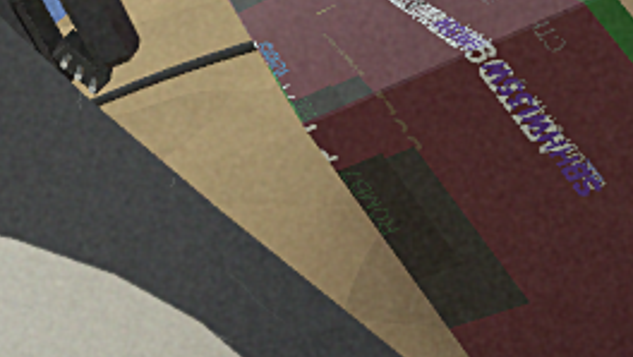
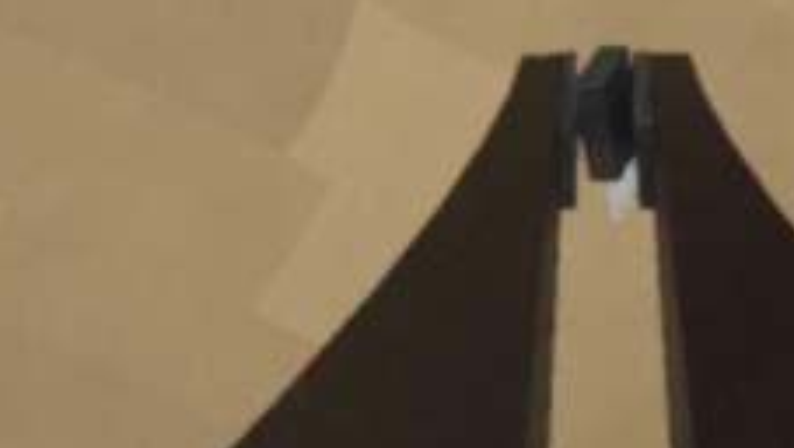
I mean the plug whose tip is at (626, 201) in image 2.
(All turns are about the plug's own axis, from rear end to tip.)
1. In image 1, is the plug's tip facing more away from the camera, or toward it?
toward

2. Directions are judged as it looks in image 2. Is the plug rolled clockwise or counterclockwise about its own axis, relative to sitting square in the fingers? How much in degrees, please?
19.5 deg clockwise
